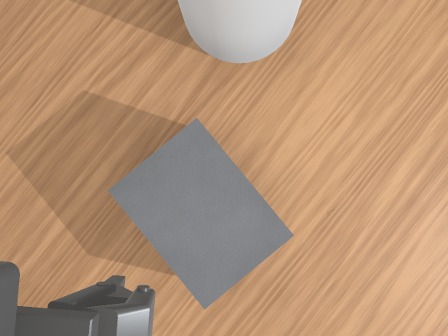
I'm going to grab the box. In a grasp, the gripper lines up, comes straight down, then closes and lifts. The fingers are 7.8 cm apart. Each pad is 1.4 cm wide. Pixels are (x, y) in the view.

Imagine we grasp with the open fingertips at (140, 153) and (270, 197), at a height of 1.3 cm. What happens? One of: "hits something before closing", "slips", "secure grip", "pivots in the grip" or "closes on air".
hits something before closing
